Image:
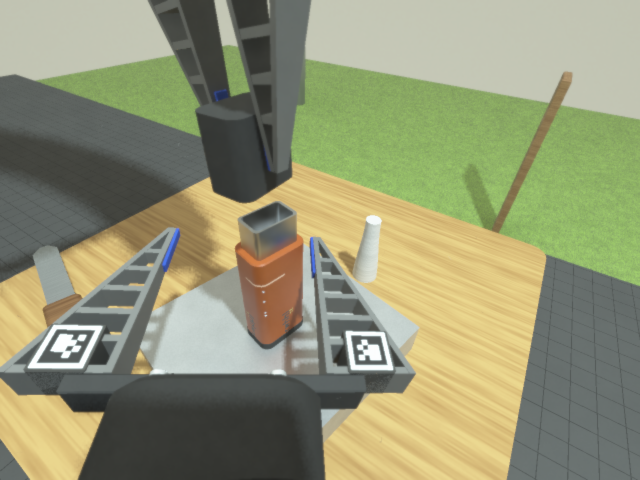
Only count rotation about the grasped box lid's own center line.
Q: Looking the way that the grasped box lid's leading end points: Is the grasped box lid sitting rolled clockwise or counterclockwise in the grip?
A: Counterclockwise
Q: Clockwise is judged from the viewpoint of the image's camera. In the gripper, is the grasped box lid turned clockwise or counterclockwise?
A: Counterclockwise
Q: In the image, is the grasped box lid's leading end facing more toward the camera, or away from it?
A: Away
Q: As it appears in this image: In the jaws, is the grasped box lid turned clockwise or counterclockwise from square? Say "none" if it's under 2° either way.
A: Counterclockwise
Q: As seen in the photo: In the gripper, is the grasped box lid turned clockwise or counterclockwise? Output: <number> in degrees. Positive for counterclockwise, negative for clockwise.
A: 12
